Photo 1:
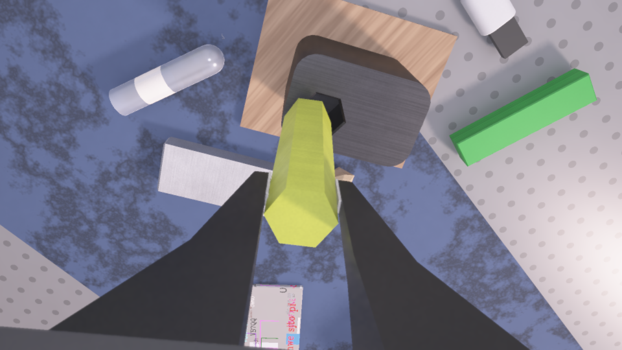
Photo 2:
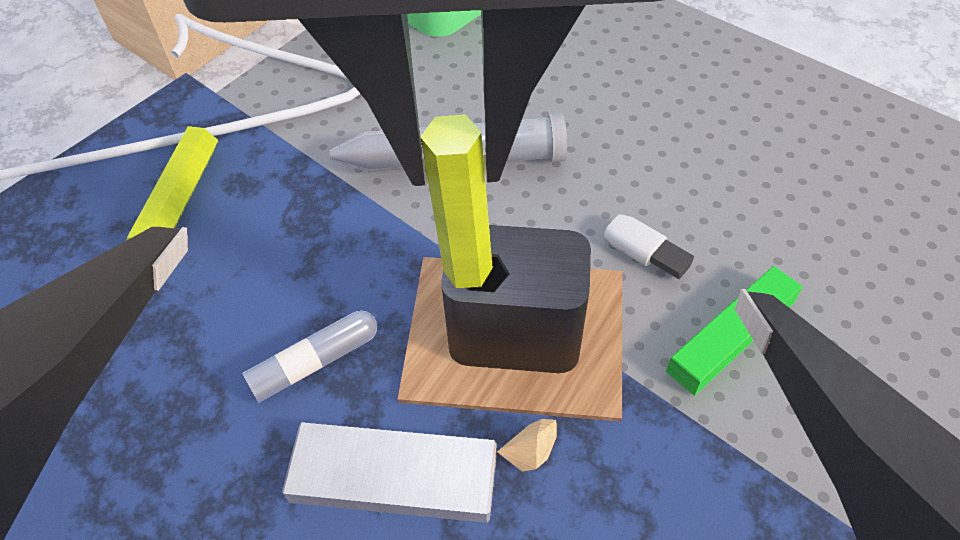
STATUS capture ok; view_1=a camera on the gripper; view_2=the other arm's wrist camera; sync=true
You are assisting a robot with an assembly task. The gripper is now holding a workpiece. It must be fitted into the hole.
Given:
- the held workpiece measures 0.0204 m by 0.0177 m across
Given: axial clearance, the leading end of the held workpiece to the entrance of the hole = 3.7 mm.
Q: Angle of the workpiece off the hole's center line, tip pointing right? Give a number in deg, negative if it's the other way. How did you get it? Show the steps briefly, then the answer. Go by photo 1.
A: Tip at [307, 119]
50 mm back along its center line: [304, 169]
If it were straight, that would be at [309, 167]
The difference has a component of 5.6 px left
At about 3.02 px/mm, that's 5.6 / 3.02 = 1.9 mm
Its tail end leans asin(1.9 / 50) = 2° that way, so its tip points right
Answer: +2

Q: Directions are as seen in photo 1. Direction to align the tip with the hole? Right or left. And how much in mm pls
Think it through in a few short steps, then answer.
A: Tip at [307, 119], hole at [321, 116]
Gap along the axis ≈ 3.7 mm
Pushed straight in, it lands at [307, 116]
Its miss has a component of 14.2 px left
Scale that way ≈ 2.26 px/mm
Offset = 14.2 / 2.26 = 6.3 mm
Answer: Right, 6.3 mm

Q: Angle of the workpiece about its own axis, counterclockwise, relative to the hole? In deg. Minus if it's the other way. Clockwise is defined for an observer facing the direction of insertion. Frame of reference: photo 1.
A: +9

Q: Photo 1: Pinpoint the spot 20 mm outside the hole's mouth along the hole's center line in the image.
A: [324, 131]

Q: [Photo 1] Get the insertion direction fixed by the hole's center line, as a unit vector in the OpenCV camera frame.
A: [-0.02, -0.45, 0.89]

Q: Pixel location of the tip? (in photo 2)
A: [467, 269]

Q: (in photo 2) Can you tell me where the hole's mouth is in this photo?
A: [483, 272]

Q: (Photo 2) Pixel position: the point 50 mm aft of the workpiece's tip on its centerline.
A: [458, 192]

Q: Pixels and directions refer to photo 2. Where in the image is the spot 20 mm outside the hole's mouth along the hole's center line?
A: [481, 243]

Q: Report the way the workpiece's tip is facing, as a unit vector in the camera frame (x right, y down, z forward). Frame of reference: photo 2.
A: [0.06, 0.56, 0.83]

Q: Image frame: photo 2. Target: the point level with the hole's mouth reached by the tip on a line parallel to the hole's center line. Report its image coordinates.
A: [468, 274]
